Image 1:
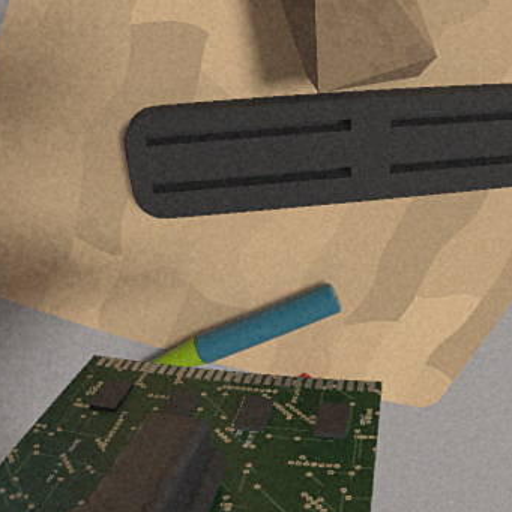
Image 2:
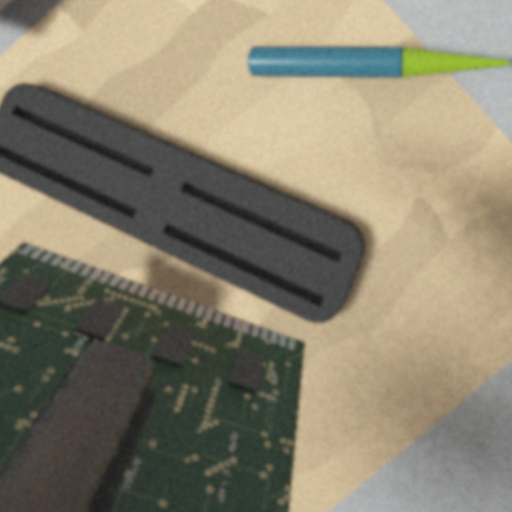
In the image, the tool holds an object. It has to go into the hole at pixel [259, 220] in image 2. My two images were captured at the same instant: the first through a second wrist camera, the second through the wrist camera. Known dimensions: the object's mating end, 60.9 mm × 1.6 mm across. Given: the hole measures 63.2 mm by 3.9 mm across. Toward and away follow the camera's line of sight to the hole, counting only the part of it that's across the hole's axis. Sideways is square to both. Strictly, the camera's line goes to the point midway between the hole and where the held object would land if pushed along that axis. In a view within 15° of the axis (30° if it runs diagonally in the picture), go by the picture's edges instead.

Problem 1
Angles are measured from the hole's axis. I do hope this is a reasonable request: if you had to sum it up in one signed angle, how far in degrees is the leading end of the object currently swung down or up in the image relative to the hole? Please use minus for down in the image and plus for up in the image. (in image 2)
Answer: +21°
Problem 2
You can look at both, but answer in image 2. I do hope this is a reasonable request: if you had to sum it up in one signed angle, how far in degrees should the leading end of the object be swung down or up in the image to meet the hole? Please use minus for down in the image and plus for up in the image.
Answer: -21°
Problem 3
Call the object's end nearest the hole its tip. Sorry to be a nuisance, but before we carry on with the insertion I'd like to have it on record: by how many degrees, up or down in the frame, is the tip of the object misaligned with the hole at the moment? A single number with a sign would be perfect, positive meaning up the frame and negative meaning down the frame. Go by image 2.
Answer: +21°
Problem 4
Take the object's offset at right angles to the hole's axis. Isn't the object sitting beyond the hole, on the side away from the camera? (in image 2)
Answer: No
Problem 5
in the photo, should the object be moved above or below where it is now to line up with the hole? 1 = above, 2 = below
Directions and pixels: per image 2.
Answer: 1
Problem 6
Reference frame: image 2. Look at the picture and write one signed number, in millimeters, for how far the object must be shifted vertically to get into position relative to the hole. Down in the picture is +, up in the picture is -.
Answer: -7.6 mm
